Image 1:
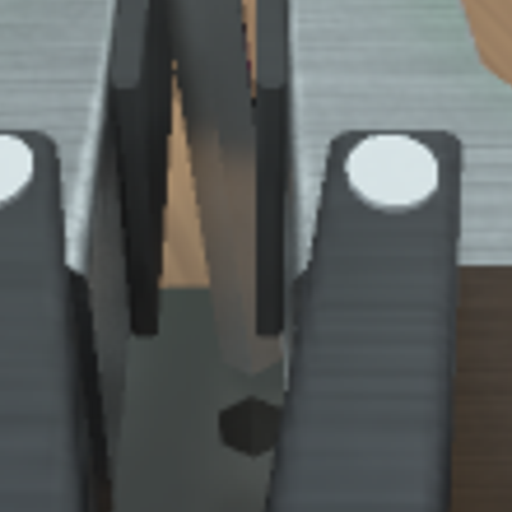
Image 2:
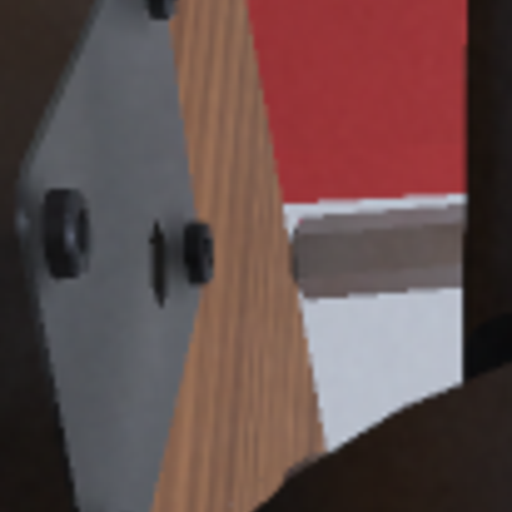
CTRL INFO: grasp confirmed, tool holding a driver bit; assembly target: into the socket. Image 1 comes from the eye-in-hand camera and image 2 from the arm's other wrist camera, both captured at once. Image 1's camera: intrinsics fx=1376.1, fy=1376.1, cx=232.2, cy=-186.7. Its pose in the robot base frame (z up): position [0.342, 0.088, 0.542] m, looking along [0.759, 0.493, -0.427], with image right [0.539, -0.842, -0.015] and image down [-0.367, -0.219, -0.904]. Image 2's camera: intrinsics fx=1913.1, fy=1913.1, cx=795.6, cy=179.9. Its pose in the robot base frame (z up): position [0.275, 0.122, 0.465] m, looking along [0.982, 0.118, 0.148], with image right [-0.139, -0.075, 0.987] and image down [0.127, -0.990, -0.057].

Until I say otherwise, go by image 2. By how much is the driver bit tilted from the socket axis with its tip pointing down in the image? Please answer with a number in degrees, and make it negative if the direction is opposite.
1
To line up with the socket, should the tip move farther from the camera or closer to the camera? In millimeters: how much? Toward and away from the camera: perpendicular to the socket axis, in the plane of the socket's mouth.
0 mm
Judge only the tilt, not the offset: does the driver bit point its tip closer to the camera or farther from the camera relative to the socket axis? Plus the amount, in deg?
Farther, 8 degrees
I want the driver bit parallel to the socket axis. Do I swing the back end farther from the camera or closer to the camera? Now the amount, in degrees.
Farther, 8 degrees
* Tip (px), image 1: (253, 347)
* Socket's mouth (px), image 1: (252, 426)
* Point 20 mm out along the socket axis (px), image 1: (250, 253)
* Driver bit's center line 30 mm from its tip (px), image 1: (216, 89)
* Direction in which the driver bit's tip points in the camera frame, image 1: [0.10, 0.84, 0.53]
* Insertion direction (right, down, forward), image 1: [0.01, 0.90, 0.43]
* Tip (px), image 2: (299, 258)
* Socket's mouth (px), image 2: (159, 264)
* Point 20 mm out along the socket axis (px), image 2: (442, 247)
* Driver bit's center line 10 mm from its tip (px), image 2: (437, 247)
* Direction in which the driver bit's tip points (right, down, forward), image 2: [-1.00, 0.08, 0.00]
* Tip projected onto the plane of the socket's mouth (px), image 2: (158, 267)
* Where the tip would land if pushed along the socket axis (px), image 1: (254, 428)
